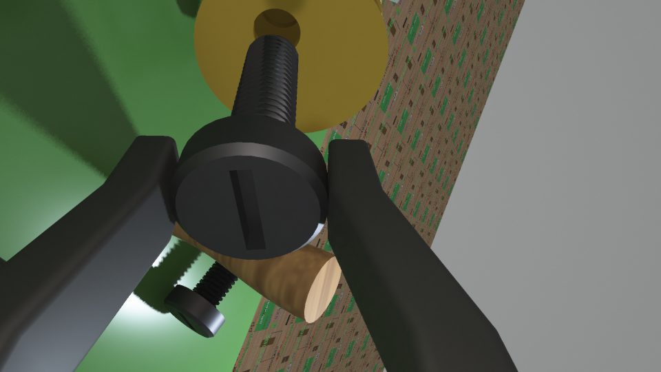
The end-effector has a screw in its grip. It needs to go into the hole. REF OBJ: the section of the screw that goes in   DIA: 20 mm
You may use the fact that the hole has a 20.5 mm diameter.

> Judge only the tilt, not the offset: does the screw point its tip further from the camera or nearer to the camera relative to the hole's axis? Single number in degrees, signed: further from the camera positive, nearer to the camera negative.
3

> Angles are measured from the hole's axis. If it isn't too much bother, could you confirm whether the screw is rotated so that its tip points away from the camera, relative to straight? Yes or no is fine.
Yes

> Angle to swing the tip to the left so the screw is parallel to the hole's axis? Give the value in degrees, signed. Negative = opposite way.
-1

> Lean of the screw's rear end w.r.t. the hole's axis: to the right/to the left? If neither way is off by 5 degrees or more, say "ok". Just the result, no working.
ok

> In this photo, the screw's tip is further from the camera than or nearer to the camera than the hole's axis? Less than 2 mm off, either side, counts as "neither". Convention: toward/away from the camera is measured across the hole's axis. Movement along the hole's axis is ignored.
Nearer

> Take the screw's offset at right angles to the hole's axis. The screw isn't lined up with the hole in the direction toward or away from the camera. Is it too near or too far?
Too near
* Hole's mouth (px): [276, 32]
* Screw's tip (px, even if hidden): [272, 58]
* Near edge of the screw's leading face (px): [277, 36]
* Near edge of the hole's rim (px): [281, 9]
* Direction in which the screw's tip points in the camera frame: [-0.03, -0.65, 0.76]
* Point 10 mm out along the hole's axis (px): [274, 42]
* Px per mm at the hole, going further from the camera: 2.2
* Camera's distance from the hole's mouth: 20.9 cm
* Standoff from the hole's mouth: 29.9 mm
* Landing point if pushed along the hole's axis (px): [279, 24]
